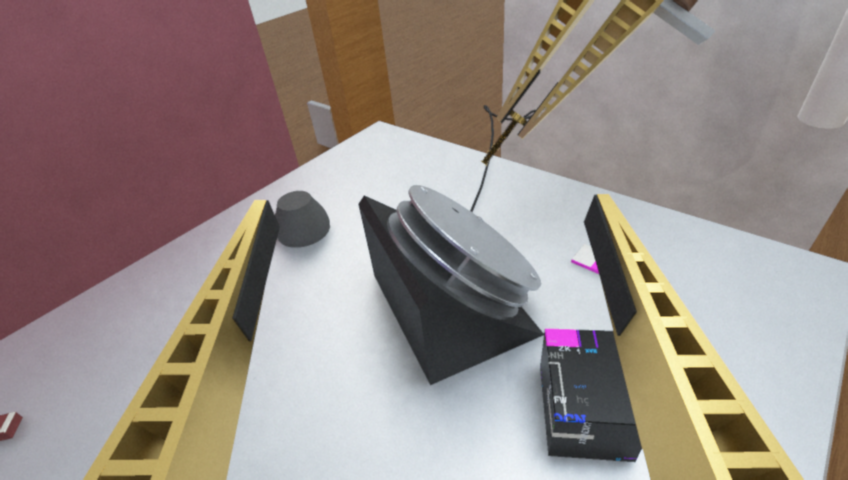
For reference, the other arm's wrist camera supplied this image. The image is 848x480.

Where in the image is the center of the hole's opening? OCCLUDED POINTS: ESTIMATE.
[455, 210]
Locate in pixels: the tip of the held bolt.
[483, 163]
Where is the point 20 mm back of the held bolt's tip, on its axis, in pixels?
[500, 140]
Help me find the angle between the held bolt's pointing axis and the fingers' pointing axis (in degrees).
0
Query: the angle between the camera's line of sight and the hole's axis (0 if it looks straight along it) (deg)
79
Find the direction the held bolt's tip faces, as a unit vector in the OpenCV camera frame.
[-0.58, 0.77, 0.28]
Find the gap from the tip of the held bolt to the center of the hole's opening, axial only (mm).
39.9
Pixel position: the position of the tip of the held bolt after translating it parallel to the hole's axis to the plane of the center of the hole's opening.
[450, 207]
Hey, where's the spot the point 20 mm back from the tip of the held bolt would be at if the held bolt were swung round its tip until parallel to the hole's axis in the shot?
[500, 140]
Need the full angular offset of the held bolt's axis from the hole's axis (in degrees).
1
